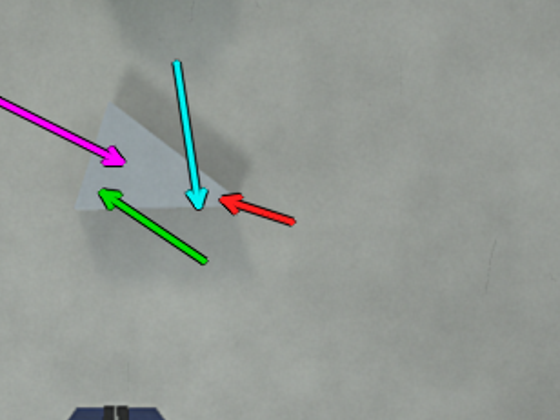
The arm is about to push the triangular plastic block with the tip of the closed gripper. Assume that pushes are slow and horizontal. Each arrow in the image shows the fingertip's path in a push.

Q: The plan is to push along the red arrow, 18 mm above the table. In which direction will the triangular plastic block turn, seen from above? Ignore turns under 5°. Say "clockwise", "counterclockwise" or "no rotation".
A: no rotation
